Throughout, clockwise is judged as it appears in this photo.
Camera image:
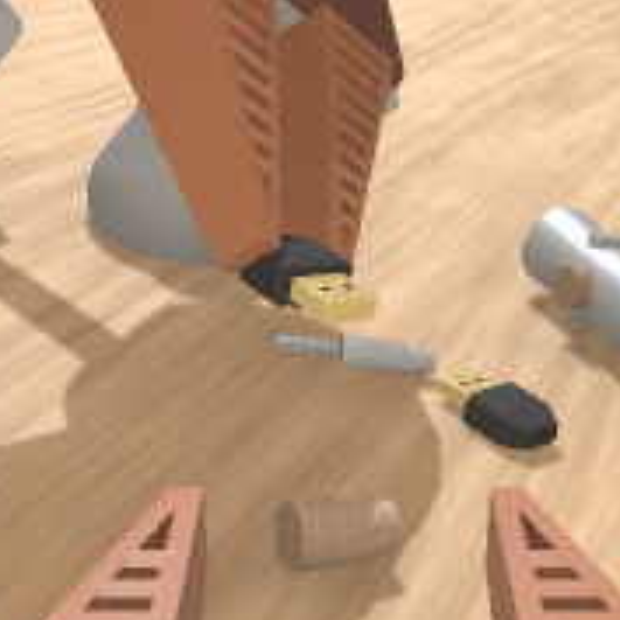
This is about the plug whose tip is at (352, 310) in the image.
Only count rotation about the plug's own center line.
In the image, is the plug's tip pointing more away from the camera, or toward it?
toward
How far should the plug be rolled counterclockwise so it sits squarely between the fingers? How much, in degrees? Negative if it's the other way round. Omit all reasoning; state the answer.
-28
